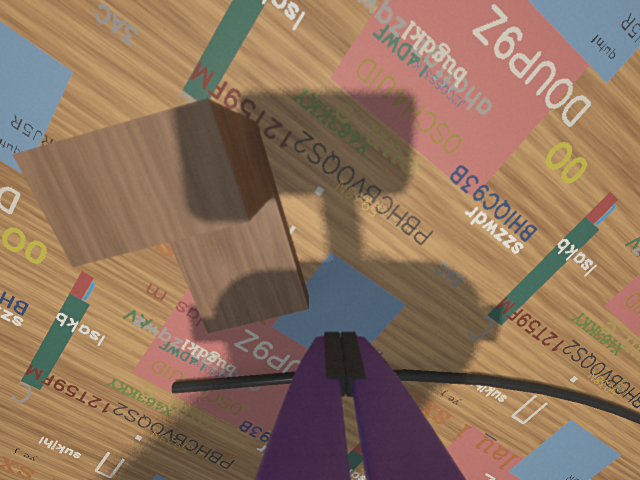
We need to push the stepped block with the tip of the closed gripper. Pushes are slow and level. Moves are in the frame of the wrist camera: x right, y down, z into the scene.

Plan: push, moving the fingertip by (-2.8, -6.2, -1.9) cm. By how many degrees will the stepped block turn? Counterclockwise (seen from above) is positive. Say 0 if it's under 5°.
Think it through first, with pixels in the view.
The push goes from (339, 340) to (256, 167).
In the view, it goes mostly up.
The center of mass is at (205, 207). Projected to the push's height, it's at (200, 210).
The push's line passes right of the center of mass.
Pushing up, right of the center of mass, turns it counterclockwise.
Answer: 21

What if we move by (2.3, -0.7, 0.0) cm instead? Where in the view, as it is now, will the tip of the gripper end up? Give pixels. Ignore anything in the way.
(400, 321)

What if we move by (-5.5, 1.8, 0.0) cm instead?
(196, 386)

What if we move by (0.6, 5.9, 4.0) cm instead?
(346, 426)

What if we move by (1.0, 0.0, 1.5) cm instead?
(359, 328)

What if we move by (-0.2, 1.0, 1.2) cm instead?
(334, 353)
